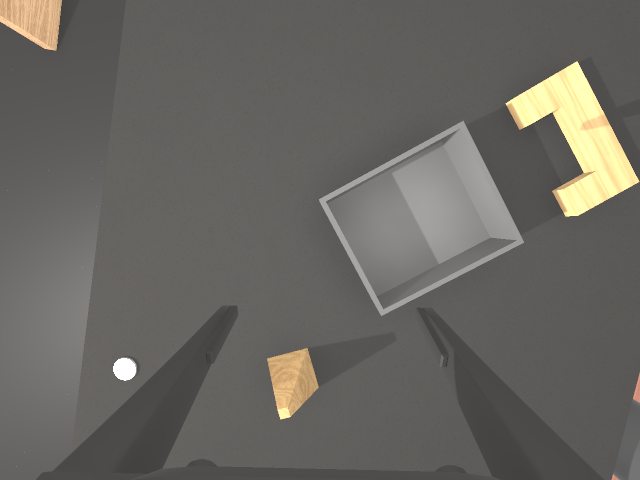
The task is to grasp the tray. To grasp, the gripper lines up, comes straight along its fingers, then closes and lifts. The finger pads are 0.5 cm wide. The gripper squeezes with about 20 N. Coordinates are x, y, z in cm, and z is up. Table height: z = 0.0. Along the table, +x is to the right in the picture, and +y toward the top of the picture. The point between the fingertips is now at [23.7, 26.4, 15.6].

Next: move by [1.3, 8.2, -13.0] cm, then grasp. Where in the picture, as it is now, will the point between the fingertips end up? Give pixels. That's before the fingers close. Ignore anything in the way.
[342, 163]

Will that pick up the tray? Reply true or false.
false

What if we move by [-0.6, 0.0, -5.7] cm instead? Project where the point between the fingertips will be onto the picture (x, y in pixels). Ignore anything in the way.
[315, 280]

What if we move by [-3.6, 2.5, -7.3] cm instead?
[269, 236]

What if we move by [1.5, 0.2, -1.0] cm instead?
[363, 298]

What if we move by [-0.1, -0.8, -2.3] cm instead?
[324, 311]

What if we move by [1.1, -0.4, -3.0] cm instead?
[348, 300]

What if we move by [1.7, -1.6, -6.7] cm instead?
[353, 303]

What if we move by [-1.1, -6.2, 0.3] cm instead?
[297, 469]

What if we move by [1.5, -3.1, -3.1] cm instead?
[357, 352]
